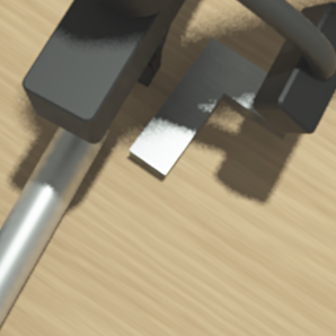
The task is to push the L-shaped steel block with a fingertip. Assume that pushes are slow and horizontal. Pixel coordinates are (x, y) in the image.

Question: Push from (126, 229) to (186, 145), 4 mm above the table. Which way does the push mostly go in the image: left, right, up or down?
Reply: up

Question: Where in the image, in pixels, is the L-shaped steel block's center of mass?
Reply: (215, 105)

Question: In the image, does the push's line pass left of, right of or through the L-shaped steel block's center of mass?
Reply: Through it

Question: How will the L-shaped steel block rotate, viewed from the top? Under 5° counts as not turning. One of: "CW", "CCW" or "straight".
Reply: straight
